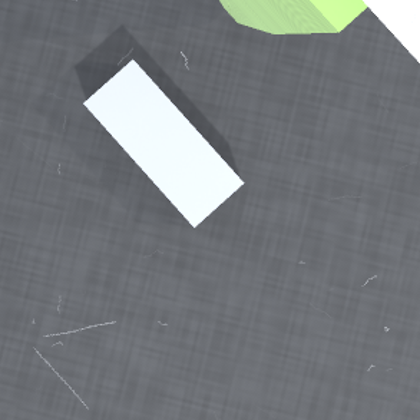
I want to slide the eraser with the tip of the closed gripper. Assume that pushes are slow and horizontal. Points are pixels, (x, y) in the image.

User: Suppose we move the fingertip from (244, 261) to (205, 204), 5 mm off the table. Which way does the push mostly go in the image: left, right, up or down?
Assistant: up

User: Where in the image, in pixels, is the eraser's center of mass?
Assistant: (164, 144)

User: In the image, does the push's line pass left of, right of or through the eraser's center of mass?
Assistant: Through it

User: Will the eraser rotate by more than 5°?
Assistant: No
